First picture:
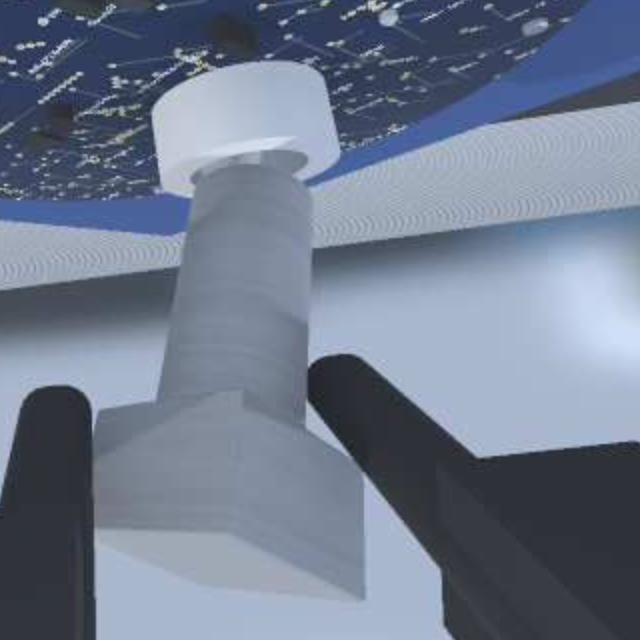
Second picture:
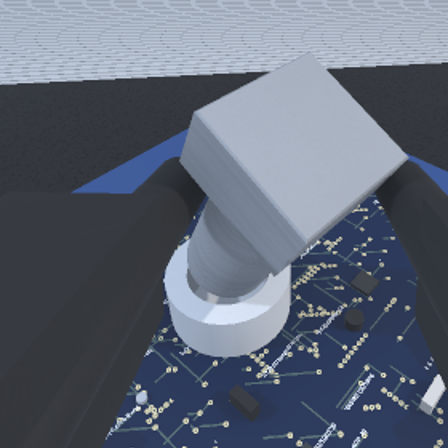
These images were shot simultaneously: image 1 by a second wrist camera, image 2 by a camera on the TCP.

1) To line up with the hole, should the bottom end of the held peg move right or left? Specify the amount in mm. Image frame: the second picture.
1 mm left

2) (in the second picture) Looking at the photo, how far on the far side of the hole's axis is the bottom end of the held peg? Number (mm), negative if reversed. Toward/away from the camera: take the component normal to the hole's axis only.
-1

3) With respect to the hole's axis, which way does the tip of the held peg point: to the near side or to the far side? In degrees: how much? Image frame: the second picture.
24 deg to the far side

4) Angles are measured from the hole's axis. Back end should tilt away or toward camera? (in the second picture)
away

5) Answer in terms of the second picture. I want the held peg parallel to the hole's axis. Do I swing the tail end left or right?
left

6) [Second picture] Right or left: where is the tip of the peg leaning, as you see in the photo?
left
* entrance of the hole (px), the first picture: x=248, y=171
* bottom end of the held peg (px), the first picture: x=251, y=202
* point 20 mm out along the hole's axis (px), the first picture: x=264, y=256
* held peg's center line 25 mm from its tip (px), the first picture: x=241, y=299
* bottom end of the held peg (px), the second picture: x=229, y=255
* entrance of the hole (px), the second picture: x=228, y=270
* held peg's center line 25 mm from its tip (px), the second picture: x=249, y=225
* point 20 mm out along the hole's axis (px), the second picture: x=224, y=226
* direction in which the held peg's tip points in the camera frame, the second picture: [-0.34, 0.51, 0.79]
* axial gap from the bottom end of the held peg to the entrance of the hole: 8 mm
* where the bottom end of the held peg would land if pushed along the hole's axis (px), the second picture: x=230, y=271
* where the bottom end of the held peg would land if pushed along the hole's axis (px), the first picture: x=245, y=170
